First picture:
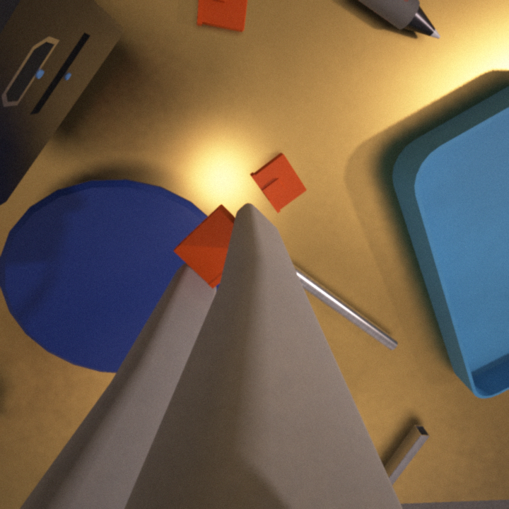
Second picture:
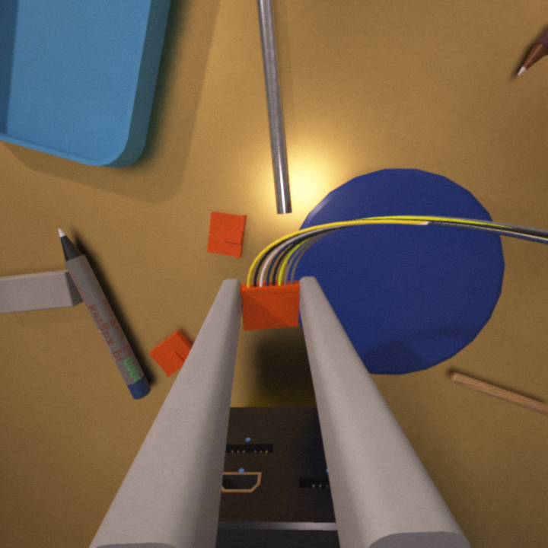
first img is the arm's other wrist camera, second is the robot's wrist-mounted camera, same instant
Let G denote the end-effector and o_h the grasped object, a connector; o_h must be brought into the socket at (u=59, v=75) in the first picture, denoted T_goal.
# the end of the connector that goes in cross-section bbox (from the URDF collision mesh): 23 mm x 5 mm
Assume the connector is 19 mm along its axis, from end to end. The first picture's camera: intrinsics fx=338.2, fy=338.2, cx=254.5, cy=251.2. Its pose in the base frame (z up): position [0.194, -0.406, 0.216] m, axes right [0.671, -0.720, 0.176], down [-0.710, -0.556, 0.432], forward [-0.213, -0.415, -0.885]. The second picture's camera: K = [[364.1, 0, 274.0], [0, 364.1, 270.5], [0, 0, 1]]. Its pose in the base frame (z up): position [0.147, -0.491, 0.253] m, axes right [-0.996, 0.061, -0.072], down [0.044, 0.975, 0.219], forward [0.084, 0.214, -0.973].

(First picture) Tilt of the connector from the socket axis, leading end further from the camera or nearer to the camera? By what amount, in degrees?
Further, 12 degrees
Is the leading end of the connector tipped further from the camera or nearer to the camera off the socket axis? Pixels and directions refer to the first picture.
Further
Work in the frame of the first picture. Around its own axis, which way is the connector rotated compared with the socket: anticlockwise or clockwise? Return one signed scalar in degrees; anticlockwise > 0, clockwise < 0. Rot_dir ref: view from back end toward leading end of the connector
12
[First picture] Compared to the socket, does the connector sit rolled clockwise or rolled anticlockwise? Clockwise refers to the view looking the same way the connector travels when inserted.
Anticlockwise
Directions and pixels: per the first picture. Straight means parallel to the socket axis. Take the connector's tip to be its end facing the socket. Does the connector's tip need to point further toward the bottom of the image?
Yes
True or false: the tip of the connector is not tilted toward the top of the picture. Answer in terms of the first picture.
False
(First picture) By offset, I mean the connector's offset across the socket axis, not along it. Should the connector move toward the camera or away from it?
toward
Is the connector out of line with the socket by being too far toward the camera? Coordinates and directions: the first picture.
No
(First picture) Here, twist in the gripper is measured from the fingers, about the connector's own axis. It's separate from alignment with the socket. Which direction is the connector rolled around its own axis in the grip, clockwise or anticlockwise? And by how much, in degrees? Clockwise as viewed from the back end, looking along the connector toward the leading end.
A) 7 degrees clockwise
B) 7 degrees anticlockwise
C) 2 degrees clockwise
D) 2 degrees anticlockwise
B
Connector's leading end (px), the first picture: (196, 227)
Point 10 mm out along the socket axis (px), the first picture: (97, 105)
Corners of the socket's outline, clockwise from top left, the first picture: (84, 32), (90, 35), (38, 113), (29, 114)
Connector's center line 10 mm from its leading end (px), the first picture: (217, 248)
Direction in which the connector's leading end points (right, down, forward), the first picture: [-0.69, -0.70, -0.21]
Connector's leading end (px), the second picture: (270, 325)
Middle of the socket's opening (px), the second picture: (246, 448)
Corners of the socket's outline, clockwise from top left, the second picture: (221, 444), (273, 444), (272, 452), (218, 453)
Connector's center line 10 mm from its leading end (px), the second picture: (270, 305)
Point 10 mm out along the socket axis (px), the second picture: (244, 428)
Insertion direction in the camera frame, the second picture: [0.06, 0.97, 0.21]
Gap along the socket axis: 52 mm
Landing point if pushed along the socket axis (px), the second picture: (277, 433)
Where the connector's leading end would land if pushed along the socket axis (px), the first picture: (45, 115)
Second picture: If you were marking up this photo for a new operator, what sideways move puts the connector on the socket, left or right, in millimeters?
Left, 14 mm
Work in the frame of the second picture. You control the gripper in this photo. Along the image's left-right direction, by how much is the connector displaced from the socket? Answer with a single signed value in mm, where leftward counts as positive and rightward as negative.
-14 mm
